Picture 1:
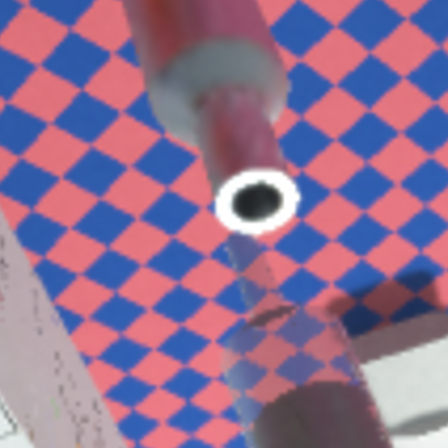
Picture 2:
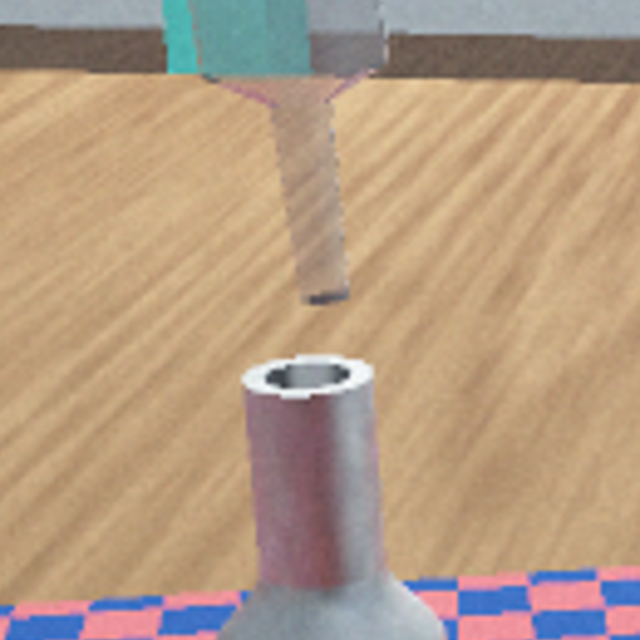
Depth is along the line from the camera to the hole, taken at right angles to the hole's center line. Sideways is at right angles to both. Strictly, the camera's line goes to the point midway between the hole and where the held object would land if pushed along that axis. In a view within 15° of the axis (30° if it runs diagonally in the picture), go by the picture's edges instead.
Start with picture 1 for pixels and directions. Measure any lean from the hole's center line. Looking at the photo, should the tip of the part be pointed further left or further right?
It should be pointed further right.
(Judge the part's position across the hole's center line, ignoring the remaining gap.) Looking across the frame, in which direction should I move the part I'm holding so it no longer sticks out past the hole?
To the right.
